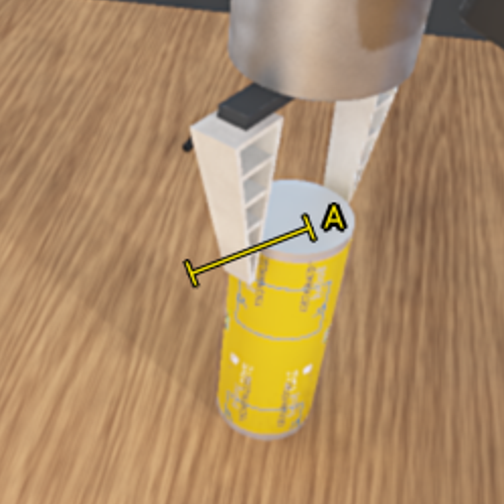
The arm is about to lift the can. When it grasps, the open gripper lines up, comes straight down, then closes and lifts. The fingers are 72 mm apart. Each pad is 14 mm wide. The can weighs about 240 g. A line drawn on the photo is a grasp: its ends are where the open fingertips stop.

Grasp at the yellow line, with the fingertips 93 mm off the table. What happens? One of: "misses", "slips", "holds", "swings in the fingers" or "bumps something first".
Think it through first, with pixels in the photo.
Open fingertips: (191, 273) and (309, 227)
Way in: clear.
The fingers overlap it by 41 mm from their tips.
They meet a corner or a slope.
That's too steep for friction to hold.
Answer: slips
